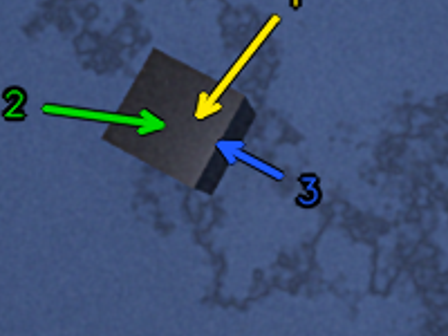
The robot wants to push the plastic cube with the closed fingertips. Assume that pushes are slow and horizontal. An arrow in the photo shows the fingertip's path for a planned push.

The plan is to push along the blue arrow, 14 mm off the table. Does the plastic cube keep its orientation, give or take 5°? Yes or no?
Yes
